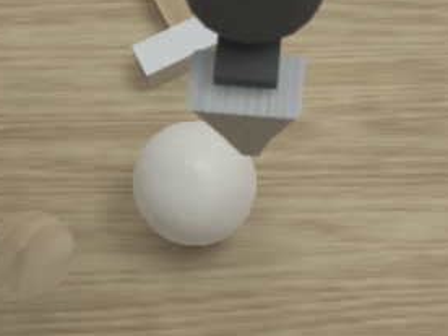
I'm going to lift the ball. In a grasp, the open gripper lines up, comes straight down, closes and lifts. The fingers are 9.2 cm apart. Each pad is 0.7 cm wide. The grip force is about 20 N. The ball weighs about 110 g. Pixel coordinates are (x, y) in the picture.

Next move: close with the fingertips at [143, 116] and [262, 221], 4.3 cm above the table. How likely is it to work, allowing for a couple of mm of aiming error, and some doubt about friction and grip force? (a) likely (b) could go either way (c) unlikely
a
